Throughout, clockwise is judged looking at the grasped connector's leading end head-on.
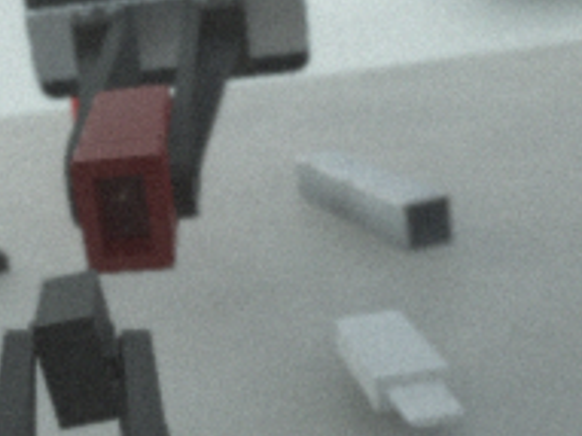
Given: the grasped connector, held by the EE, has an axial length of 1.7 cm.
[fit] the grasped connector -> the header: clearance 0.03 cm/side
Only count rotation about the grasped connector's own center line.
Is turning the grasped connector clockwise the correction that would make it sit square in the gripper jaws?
No
